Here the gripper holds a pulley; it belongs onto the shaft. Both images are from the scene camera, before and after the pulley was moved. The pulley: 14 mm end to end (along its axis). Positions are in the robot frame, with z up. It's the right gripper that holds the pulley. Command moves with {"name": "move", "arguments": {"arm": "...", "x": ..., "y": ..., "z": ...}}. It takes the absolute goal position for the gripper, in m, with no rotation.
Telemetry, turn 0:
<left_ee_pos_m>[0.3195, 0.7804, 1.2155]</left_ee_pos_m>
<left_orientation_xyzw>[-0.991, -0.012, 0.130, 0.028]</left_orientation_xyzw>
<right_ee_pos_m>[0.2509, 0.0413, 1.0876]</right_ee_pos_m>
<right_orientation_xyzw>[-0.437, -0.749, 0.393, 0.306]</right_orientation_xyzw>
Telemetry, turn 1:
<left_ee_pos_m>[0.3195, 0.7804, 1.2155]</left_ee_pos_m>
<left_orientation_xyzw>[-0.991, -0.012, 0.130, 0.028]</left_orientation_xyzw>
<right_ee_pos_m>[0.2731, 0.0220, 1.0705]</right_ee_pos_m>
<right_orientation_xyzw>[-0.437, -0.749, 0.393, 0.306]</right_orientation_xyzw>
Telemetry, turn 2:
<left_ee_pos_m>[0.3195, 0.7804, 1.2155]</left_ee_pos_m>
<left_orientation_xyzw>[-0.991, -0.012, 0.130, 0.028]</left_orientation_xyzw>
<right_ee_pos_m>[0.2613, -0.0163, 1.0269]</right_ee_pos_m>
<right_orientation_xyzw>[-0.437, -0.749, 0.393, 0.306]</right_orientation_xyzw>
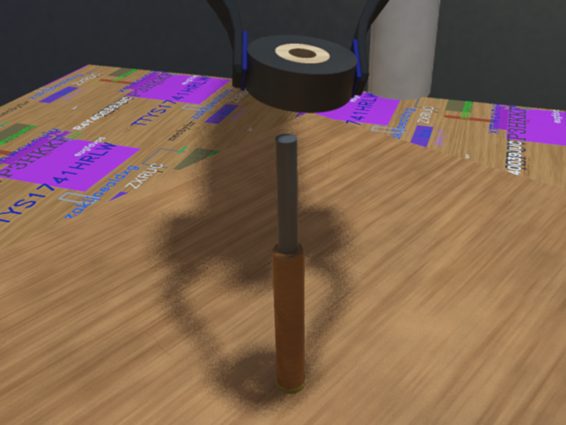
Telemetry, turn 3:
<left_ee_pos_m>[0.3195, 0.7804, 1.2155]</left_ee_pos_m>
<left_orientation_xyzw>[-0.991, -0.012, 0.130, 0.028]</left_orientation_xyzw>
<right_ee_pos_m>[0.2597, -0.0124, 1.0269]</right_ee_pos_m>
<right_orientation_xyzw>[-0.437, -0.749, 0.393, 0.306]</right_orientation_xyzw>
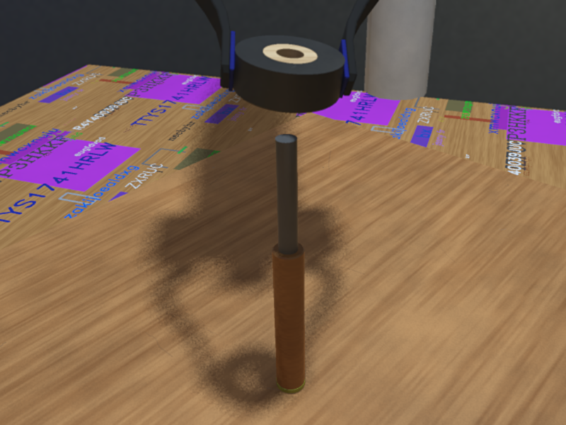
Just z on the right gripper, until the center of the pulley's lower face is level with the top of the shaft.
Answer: {"name": "move", "arguments": {"arm": "right", "x": 0.2597, "y": -0.0124, "z": 1.0075}}
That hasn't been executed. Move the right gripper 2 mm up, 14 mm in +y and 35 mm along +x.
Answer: {"name": "move", "arguments": {"arm": "right", "x": 0.2947, "y": 0.0016, "z": 1.0289}}
